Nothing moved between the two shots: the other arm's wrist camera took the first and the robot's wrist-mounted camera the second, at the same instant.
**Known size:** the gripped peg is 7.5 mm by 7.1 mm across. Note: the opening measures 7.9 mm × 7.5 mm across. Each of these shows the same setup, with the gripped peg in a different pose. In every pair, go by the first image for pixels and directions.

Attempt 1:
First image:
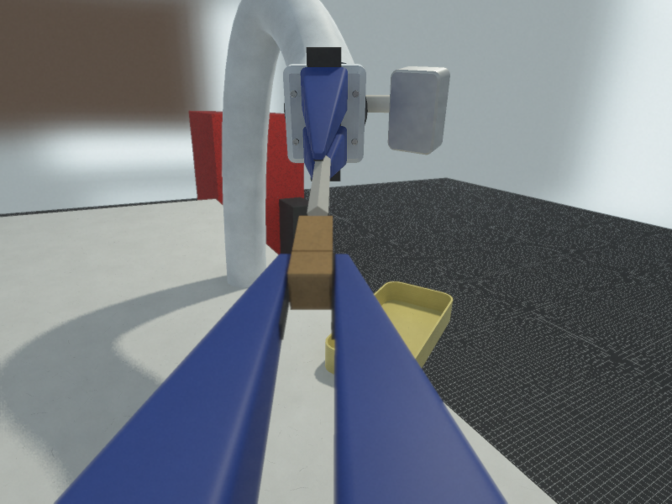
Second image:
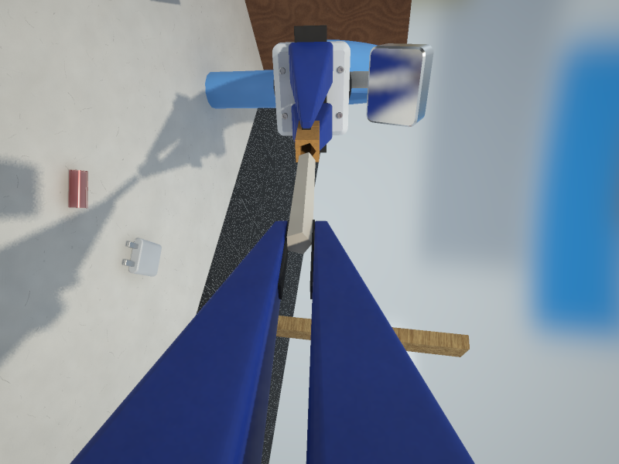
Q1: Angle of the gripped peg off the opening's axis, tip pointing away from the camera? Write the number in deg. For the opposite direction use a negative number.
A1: 0
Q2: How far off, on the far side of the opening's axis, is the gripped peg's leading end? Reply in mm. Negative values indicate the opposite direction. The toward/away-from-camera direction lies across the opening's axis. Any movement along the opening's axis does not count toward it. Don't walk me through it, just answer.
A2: 0.0
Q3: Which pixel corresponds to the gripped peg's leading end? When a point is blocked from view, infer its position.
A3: [317, 216]
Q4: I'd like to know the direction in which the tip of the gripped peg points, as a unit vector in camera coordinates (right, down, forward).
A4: [0.00, 0.49, -0.87]

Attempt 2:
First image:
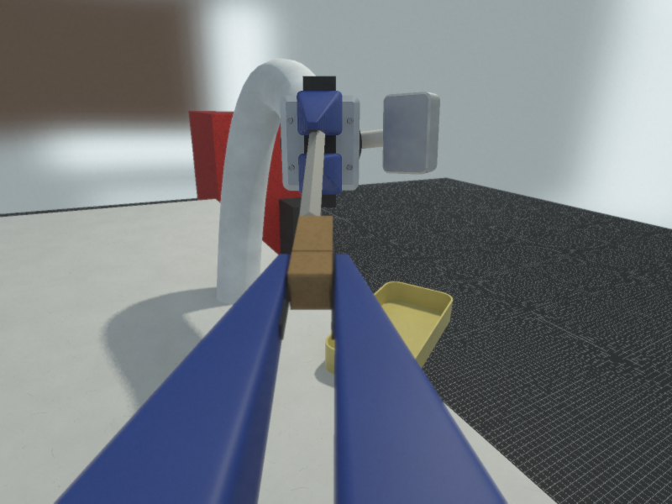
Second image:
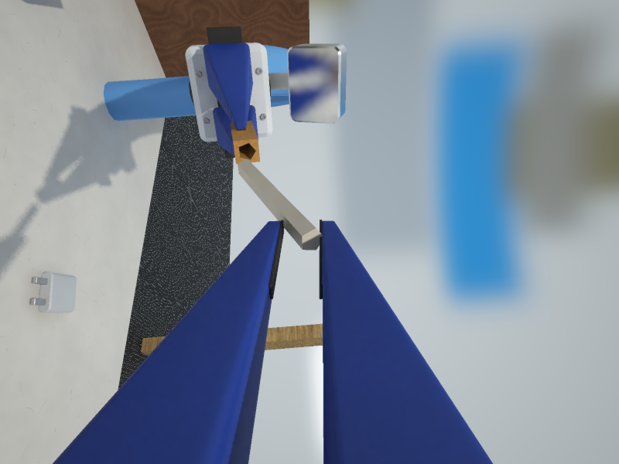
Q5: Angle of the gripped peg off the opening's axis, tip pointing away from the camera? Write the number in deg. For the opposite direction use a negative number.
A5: +12
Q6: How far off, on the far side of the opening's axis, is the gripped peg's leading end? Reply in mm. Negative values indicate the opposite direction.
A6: +2.2
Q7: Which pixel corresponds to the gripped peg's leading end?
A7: [309, 220]
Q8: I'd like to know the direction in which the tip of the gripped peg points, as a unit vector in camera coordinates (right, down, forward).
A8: [0.00, 0.67, -0.74]

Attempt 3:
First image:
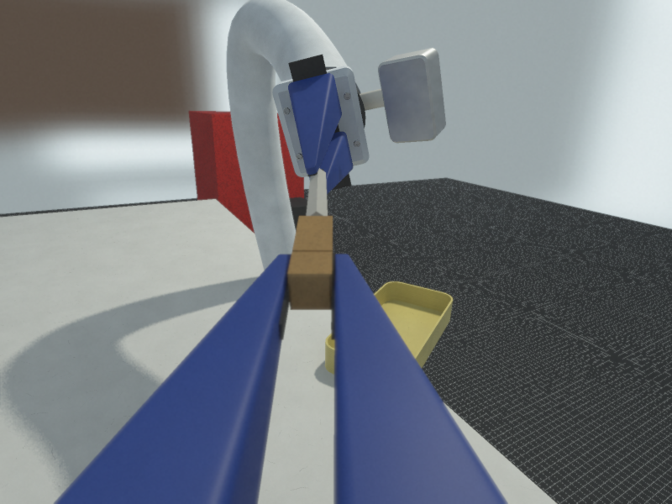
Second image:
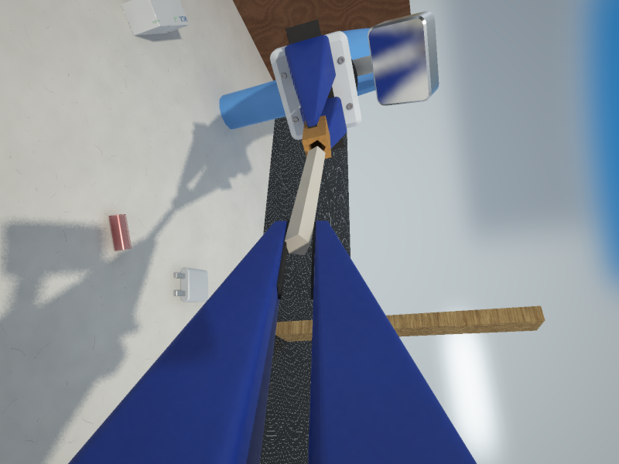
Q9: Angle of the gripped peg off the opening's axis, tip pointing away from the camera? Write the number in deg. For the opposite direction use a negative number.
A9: -5
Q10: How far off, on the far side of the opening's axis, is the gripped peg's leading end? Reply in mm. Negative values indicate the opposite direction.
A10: 0.0
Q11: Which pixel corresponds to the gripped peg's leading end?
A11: [316, 222]
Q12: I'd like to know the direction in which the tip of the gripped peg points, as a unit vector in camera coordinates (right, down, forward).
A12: [0.03, 0.42, -0.91]

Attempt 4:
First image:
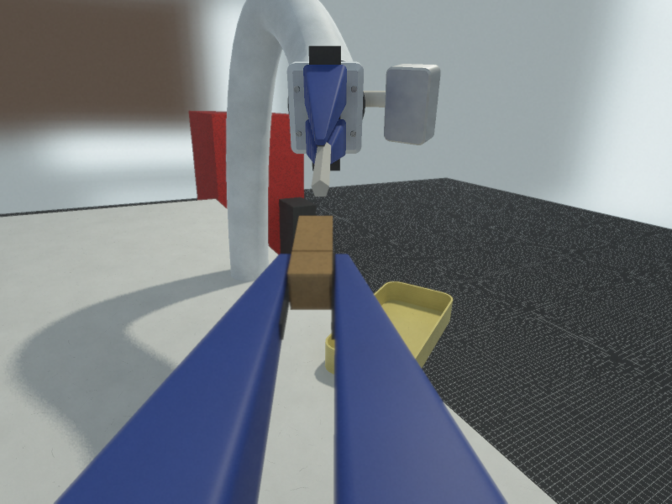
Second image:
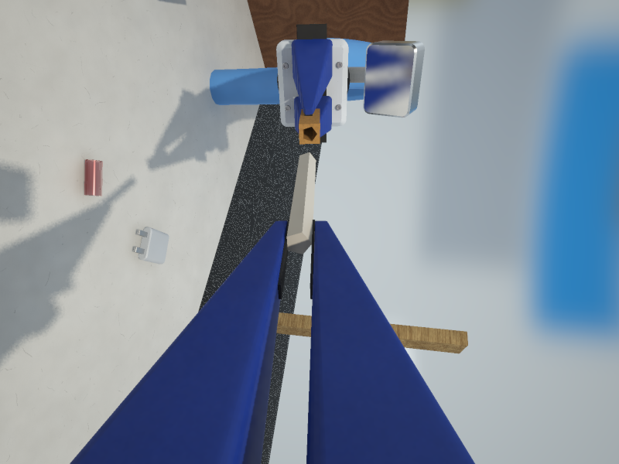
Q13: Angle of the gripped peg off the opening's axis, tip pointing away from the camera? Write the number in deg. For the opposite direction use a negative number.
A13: 0
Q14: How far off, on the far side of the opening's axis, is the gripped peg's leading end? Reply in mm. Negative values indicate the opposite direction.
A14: 0.0
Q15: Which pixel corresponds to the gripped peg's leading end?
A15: [320, 189]
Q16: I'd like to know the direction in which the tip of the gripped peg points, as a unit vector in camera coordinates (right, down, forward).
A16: [0.00, 0.49, -0.87]
